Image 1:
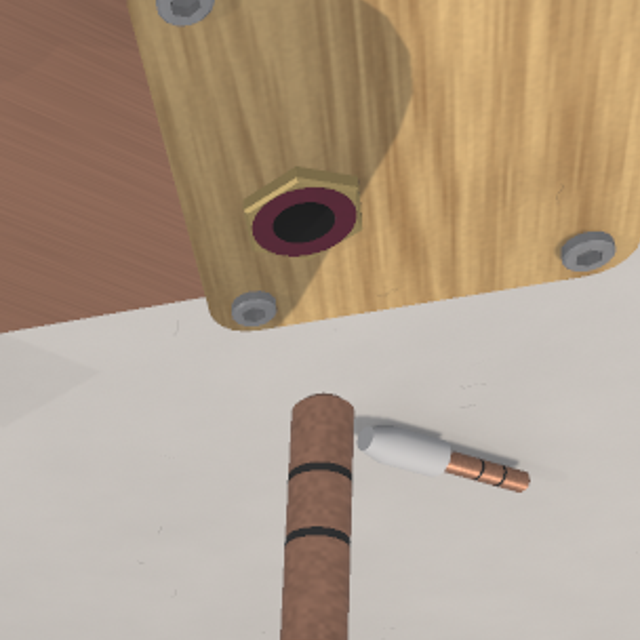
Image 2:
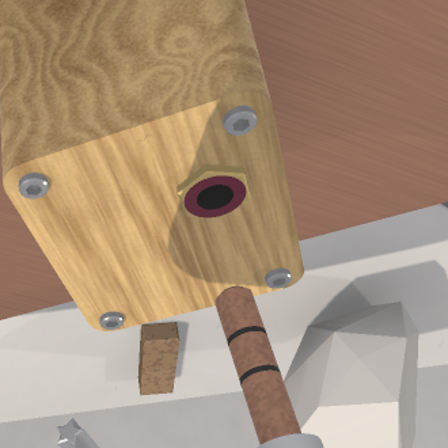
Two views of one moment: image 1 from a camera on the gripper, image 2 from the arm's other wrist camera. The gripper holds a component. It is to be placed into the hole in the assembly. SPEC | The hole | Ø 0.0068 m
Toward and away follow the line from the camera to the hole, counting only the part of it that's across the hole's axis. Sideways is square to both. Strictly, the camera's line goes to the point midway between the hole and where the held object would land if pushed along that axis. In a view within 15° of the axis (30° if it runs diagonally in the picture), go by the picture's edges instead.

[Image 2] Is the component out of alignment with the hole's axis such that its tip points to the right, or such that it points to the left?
Left
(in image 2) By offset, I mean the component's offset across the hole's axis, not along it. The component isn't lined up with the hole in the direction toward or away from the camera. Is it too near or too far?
Too near
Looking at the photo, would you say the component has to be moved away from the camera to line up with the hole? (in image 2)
Yes
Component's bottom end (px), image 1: (323, 404)
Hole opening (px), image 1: (303, 222)
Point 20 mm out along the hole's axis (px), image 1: (316, 366)
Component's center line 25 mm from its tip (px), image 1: (314, 617)
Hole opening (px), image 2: (214, 197)
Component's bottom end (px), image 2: (232, 294)
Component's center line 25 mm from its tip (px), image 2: (275, 422)
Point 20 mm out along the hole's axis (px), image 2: (232, 285)
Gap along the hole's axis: 0.023 m
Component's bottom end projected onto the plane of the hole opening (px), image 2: (210, 189)
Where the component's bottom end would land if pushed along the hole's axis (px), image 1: (308, 235)
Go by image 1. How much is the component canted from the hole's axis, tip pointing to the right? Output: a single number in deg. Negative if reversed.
6
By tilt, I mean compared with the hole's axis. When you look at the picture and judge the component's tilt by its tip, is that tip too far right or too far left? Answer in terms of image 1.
The tip is too far right.
